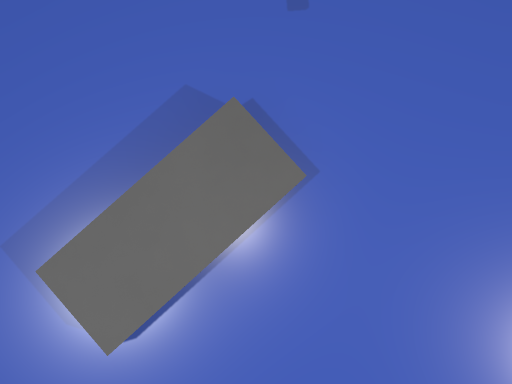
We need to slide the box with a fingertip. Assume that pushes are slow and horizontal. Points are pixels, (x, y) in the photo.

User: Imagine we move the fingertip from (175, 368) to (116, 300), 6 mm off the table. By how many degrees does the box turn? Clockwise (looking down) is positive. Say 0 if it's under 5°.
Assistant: 16
